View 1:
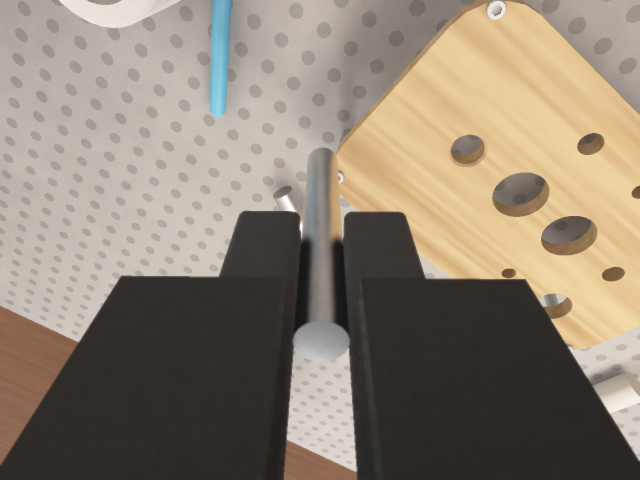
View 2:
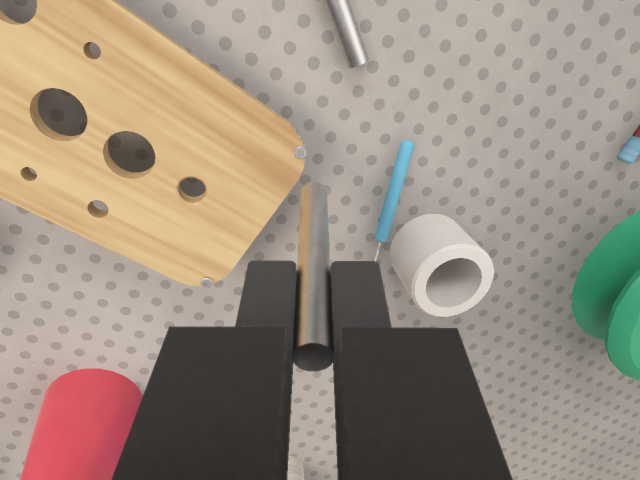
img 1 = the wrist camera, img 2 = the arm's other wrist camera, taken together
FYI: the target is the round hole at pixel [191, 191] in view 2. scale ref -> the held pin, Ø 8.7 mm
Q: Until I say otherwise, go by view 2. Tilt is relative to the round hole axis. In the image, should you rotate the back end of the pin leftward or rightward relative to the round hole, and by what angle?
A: Rightward, 9°
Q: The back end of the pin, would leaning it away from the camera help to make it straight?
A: No
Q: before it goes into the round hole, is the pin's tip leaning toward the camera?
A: yes
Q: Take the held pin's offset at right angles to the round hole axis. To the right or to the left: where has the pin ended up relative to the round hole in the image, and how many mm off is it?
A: To the right, 41.3 mm
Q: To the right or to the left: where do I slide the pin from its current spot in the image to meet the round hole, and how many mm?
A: To the left, 41.3 mm
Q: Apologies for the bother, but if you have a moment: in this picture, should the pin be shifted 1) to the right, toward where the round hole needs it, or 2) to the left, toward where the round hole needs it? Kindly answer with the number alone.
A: 2
